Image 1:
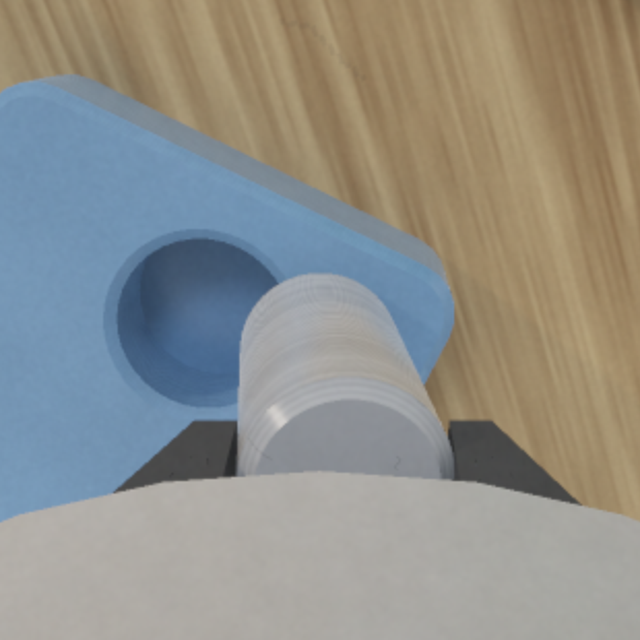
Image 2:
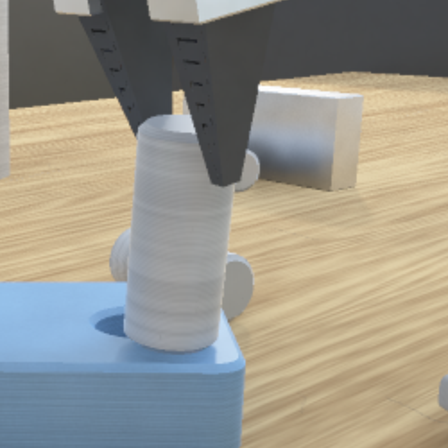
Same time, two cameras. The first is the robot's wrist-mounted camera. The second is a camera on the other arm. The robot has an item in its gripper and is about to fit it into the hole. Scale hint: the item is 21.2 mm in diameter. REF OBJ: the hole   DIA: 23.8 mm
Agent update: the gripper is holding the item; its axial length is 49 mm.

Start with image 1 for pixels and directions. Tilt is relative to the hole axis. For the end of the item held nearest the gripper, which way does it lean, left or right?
right
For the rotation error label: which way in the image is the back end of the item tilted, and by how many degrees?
Right, 5.3°
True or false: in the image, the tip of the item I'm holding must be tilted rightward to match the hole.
True
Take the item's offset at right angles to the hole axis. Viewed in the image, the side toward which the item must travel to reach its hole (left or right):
Left
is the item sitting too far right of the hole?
yes
